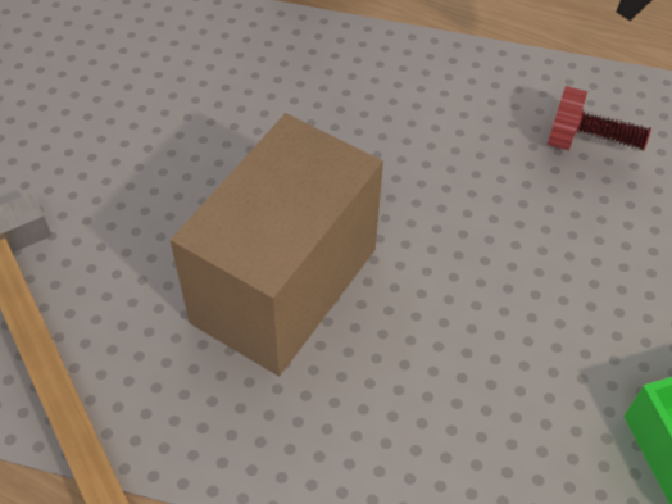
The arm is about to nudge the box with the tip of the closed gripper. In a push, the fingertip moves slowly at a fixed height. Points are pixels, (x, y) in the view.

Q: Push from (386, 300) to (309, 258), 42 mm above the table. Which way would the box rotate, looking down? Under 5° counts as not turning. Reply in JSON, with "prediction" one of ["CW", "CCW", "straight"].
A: {"prediction": "straight"}
